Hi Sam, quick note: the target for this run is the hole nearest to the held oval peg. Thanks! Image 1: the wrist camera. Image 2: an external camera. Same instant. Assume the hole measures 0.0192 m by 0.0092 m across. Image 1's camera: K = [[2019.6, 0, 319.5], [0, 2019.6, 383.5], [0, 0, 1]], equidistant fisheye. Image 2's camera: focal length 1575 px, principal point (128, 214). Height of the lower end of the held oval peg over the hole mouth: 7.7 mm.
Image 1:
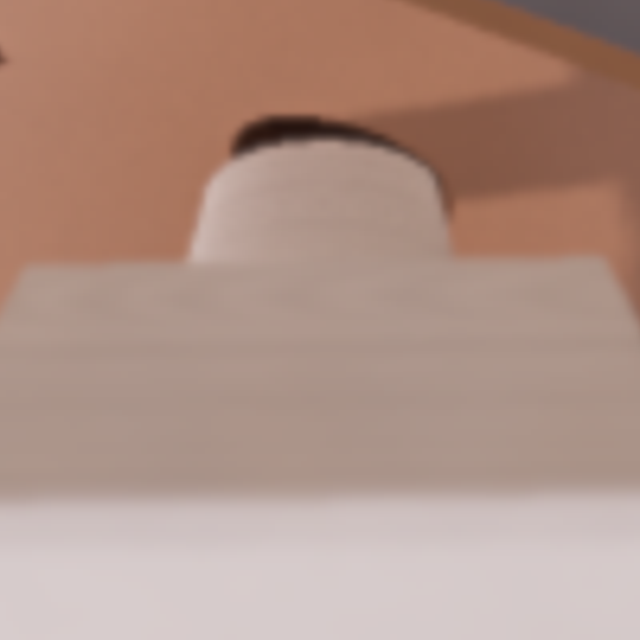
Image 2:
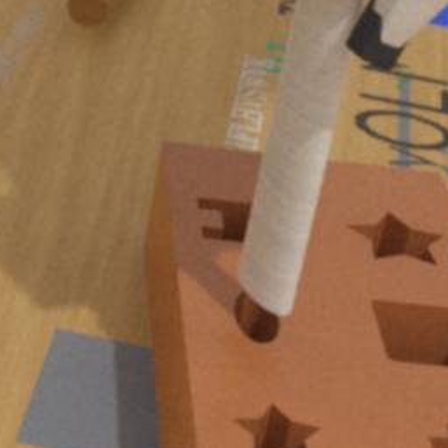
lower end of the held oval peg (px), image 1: (322, 191)
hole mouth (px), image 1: (342, 179)
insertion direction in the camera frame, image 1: [0.00, -0.31, 0.95]
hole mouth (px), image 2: (256, 316)
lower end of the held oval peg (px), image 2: (264, 289)
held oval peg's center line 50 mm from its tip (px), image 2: (315, 63)
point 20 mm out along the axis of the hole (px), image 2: (275, 232)
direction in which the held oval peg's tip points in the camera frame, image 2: [-0.14, 0.86, 0.50]
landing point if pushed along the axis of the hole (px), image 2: (257, 321)
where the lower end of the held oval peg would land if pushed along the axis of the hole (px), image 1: (322, 171)
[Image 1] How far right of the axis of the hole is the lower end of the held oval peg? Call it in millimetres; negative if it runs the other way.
-1.7
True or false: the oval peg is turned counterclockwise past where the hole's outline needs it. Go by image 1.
True
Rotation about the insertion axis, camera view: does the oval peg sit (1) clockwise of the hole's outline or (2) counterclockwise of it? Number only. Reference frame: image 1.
2
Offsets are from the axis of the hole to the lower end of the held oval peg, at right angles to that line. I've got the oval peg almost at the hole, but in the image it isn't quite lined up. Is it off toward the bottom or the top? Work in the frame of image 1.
top
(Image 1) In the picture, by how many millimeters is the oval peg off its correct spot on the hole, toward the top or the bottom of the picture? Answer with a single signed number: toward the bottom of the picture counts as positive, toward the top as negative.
-0.7 mm
